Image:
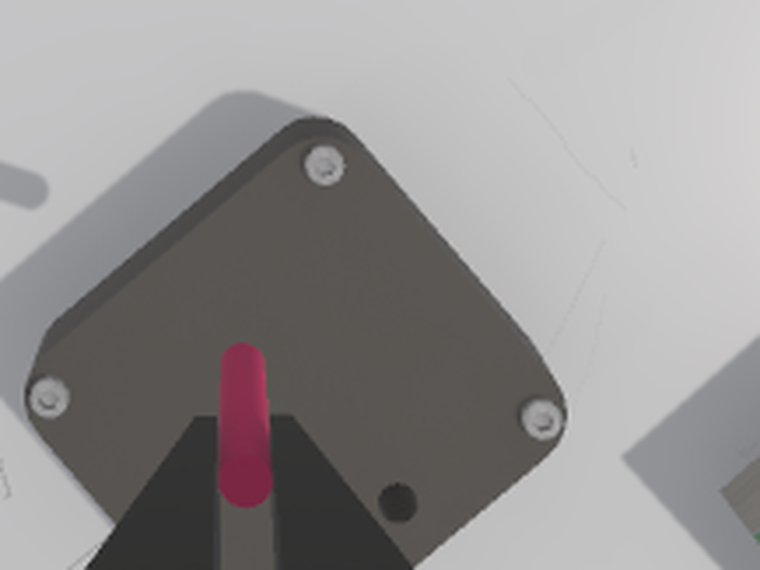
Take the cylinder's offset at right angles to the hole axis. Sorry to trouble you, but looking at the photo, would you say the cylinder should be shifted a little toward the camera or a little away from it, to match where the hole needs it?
away

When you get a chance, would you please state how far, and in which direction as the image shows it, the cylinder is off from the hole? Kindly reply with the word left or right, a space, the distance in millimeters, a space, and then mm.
left 19.4 mm
